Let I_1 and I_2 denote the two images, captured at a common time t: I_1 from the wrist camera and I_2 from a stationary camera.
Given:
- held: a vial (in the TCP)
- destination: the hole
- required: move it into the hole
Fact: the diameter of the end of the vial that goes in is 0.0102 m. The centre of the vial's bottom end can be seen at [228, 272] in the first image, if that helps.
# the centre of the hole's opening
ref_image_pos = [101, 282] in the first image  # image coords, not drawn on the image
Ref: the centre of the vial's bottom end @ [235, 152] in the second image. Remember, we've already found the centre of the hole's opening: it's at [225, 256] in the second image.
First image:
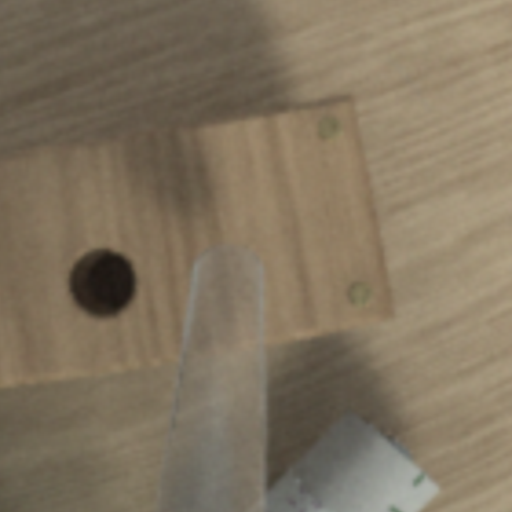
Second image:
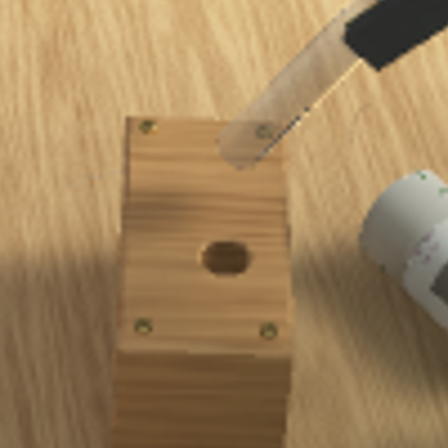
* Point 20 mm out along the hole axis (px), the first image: [90, 284]
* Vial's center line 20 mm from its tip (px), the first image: [223, 348]
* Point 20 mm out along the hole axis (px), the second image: [230, 192]
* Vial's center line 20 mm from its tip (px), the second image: [280, 106]
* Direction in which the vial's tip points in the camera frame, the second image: [-0.51, 0.55, 0.66]
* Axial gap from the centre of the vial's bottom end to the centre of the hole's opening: 0.014 m
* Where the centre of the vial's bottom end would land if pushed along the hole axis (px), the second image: [231, 196]
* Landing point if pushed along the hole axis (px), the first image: [222, 271]
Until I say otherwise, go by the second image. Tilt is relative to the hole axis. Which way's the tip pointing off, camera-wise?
Away from the camera.
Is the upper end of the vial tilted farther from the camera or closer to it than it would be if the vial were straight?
closer
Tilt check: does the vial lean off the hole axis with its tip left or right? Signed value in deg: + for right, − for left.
-27
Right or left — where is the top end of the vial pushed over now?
It is pushed over to the right.
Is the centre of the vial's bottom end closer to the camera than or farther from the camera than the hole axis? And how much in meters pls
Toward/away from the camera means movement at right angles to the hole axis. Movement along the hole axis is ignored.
0.019 m farther
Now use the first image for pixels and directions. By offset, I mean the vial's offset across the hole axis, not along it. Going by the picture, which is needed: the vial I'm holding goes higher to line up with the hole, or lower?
lower
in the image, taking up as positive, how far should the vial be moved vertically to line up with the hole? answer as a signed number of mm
-2 mm
